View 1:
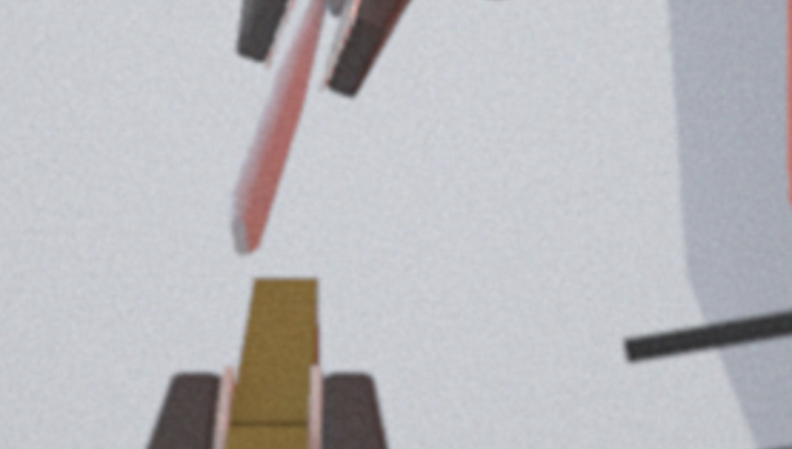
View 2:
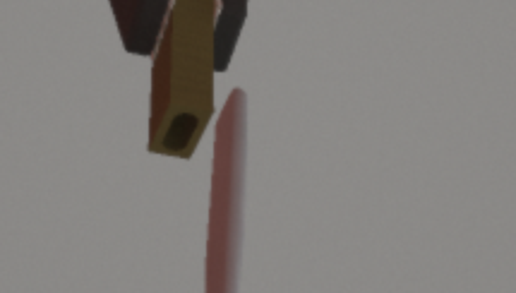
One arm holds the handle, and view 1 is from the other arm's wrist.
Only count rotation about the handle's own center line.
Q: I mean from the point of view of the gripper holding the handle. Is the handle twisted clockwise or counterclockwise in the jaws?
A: clockwise
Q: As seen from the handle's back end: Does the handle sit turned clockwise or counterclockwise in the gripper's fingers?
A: clockwise
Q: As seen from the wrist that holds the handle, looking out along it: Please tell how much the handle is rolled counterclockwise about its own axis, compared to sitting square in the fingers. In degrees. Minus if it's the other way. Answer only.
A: -26.1
